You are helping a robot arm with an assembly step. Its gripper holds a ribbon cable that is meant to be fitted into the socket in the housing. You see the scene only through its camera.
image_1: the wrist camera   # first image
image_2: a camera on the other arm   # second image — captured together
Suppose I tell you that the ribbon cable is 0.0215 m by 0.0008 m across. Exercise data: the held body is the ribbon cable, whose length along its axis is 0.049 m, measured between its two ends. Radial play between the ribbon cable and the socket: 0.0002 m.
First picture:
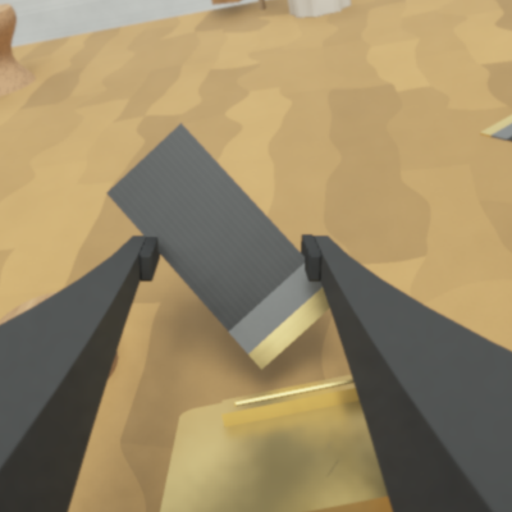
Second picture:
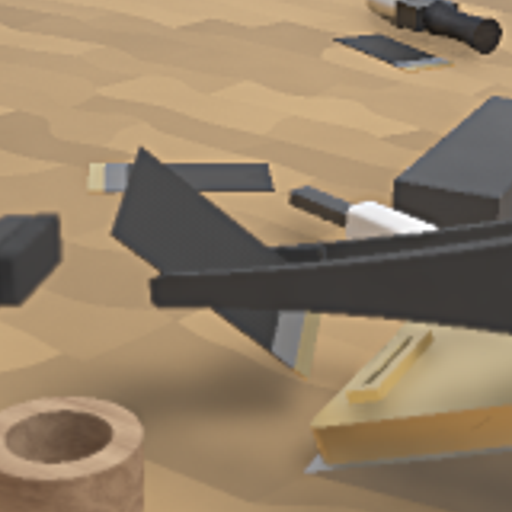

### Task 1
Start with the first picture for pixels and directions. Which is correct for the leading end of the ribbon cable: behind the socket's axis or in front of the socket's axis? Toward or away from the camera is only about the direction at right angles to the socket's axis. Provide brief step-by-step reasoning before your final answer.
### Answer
The first picture: tip at (301,333), socket at (296,392)
The second picture: tip at (316,335), socket at (389,359)
Let g be the gap along the axis, d the offset away from the first picture's camera, and s the offset to the right in the first picture
s ≈ 3.3 mm
In the first picture it looks 11.1 mm out along the axis: 0.93 g + 0.37 d = 11.1
In the second picture it looks -12.2 mm across the axis (right is positive): -0.87 d + 0.49 s = -12.2
Solving: g = 5.6 mm, d = 15.9 mm
So: Behind
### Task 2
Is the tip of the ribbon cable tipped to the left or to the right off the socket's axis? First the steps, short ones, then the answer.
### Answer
Tip at (301,333)
30 mm back along its center line: (202,223)
If it were straight, that would be at (271,186)
The difference has a component of 76.5 px to the left
At about 5.02 px/mm, that's 76.5 / 5.02 = 15.2 mm
Its rear end leans asin(15.2 / 30) = 30° that way, so its tip points to the right
So: Right
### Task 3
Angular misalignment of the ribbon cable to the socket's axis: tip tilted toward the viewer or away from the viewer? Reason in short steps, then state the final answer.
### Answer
If it were straight, the ribbon cable would be seen about 73° from end-on
It's seen about 90° from end-on
Its rear end leans 90 - 73 = 17° away from the viewer, so its tip points toward the viewer
So: Toward
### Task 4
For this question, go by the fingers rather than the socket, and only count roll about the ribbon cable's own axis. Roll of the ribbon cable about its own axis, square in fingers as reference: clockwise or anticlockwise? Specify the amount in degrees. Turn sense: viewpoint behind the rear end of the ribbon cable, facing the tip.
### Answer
Clockwise, 11°
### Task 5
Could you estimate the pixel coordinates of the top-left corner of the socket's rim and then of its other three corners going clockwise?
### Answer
(236,403), (356,379), (357,381), (236,405)
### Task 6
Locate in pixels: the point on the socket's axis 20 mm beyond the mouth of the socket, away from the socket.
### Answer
(273,285)
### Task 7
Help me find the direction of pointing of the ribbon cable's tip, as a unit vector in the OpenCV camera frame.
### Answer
[0.66, 0.74, -0.14]
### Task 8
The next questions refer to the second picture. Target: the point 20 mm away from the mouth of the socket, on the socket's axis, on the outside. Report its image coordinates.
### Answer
(359,260)
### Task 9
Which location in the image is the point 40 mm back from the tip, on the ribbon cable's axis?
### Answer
(163,217)
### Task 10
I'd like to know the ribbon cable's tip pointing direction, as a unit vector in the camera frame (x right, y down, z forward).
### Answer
[0.63, 0.55, 0.54]
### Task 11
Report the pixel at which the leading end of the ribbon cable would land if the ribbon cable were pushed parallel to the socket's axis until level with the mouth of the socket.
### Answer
(324,361)
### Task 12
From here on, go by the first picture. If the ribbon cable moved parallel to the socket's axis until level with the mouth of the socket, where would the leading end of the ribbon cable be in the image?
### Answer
(307,360)
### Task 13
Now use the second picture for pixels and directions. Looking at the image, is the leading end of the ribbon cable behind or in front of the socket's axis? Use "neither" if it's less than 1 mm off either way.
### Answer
Behind
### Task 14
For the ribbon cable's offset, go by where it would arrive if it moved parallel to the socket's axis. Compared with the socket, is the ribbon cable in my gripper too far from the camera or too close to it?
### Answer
It's too far from the camera.
